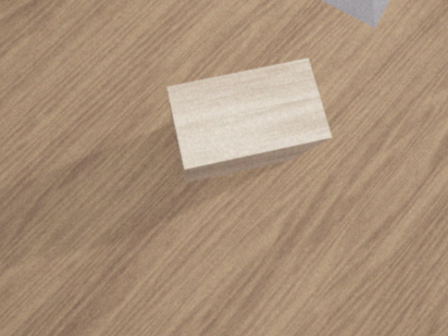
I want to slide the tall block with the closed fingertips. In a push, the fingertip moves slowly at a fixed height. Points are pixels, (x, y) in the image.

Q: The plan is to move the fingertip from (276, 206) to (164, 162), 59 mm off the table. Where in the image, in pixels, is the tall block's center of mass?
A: (238, 129)

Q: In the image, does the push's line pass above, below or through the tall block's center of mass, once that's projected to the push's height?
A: Below it

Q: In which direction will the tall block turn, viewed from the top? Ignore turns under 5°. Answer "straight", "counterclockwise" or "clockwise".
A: clockwise
